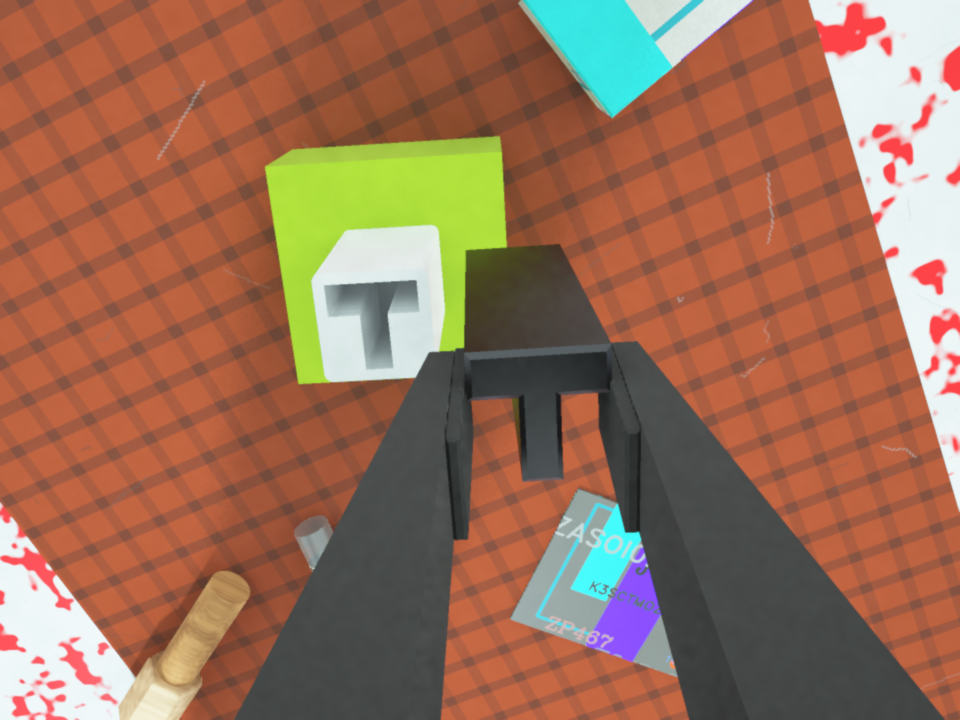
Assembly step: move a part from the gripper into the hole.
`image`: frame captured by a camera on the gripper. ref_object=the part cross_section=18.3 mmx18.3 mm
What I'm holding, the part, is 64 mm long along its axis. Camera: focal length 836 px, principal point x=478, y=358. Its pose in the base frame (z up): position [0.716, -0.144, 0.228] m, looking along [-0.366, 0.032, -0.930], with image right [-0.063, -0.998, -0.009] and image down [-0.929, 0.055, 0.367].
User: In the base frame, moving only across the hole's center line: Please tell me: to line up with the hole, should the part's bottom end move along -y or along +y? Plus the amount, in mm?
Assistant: +y, 28.6 mm
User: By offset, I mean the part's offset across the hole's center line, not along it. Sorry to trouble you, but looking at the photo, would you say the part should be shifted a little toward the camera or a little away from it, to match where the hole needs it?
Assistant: away
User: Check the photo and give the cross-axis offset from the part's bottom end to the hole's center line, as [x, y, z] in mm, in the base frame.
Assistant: [-5.9, 28.6, 0.0]
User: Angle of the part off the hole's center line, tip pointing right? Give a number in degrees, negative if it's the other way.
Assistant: -0.7
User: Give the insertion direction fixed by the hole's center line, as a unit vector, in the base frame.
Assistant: [0.00, 0.00, -1.00]
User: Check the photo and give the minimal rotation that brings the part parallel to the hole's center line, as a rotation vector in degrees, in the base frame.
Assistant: [-1, -2, 0]
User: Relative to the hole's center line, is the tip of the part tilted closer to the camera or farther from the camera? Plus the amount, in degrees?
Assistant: farther, 2.6°
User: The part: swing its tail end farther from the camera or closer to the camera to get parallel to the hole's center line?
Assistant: farther
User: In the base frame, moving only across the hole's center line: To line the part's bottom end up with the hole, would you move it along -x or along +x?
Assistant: -x
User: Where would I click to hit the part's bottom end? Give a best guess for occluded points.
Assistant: x=514, y=291
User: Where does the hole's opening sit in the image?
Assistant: x=375, y=326
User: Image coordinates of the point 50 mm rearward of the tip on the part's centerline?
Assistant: x=533, y=380
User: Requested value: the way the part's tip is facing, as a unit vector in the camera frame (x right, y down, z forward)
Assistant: [-0.01, -0.33, 0.95]
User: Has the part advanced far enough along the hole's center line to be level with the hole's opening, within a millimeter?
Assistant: yes
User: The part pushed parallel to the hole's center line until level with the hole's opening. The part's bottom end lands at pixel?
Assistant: x=514, y=290
